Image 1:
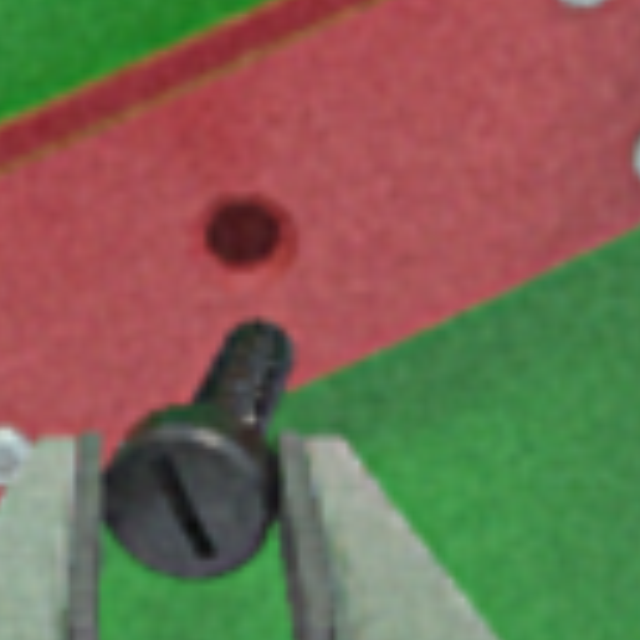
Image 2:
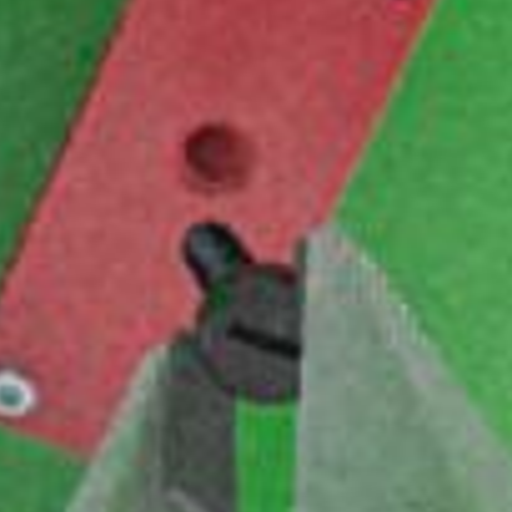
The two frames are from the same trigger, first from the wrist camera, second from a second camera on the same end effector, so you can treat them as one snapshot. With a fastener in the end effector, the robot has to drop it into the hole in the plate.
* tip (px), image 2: (210, 247)
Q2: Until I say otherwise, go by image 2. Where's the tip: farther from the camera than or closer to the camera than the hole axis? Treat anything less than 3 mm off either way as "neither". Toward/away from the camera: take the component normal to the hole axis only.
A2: neither
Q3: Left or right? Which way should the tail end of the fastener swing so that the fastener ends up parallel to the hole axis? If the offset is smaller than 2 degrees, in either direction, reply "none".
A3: left
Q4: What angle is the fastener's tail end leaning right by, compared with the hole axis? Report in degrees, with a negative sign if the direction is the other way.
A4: 10
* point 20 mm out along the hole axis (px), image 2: (212, 228)
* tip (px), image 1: (259, 351)
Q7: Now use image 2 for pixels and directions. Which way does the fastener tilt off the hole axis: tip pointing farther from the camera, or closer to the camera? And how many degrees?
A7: farther, 8 degrees
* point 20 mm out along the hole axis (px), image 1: (256, 325)
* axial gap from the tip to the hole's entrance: 25.0 mm
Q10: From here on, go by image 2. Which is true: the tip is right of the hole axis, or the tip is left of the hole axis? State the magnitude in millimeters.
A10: left, 0.1 mm
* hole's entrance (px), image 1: (243, 243)
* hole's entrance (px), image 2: (213, 157)
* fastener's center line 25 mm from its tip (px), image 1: (194, 487)
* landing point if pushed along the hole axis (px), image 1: (243, 245)
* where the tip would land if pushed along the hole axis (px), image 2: (212, 156)
